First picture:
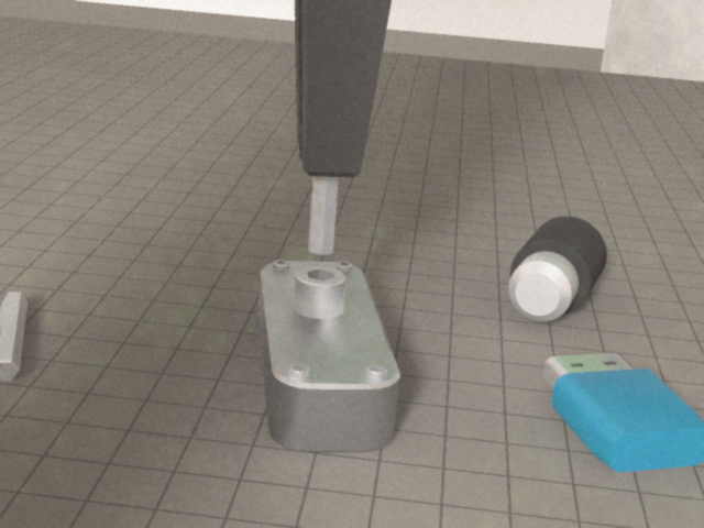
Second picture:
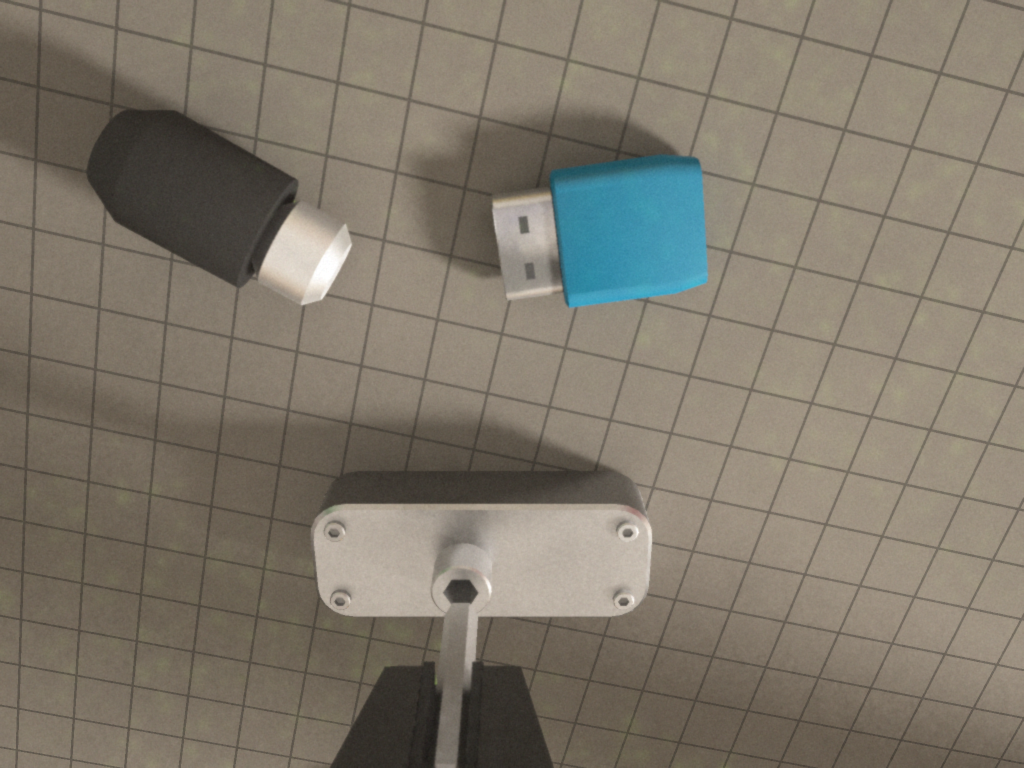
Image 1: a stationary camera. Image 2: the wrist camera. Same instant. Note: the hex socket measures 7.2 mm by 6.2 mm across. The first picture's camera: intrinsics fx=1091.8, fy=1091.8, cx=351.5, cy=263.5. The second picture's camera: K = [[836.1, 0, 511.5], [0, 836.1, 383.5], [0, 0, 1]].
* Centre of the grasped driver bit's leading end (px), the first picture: (320, 251)
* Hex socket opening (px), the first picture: (320, 274)
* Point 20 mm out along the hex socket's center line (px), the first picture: (326, 195)
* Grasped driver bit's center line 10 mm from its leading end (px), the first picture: (323, 211)
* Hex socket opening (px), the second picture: (460, 592)
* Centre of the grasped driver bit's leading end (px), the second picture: (461, 613)
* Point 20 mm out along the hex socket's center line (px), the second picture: (454, 659)
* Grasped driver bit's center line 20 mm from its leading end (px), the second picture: (454, 685)
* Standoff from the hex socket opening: 6.2 mm
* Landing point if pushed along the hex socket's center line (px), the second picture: (463, 594)
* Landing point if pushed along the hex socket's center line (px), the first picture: (318, 275)
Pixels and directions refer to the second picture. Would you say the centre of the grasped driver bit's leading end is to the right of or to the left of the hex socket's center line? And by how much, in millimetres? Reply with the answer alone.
0.5 mm right
